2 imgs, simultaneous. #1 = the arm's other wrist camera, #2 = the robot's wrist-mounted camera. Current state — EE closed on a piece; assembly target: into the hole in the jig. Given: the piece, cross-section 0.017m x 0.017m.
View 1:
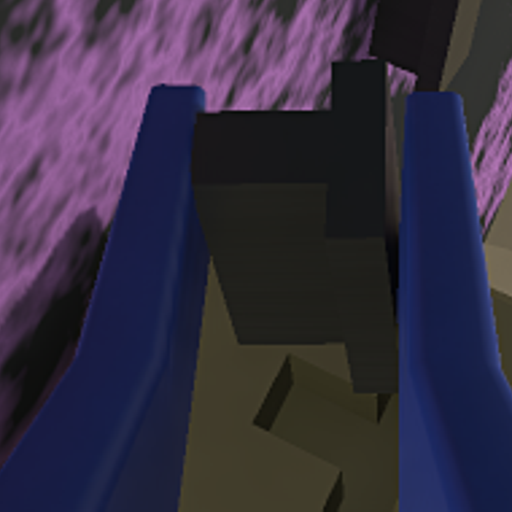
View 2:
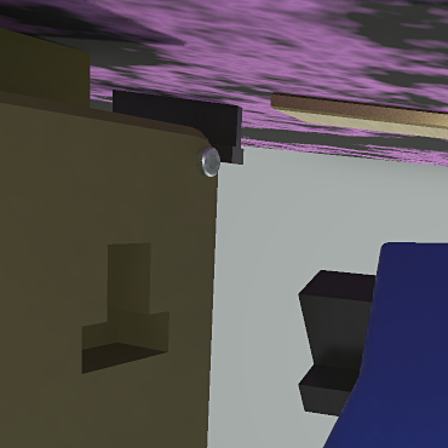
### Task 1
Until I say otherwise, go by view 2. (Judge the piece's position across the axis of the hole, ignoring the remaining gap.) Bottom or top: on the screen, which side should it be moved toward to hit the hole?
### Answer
bottom

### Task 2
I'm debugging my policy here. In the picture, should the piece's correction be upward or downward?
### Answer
Downward

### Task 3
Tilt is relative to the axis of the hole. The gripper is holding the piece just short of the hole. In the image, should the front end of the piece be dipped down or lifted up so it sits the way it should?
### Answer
up

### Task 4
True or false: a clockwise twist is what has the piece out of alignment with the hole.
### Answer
False

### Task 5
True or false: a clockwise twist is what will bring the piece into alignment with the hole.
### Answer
True

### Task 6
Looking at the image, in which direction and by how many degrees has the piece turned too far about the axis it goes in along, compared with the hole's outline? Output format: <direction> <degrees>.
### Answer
counterclockwise 24.9
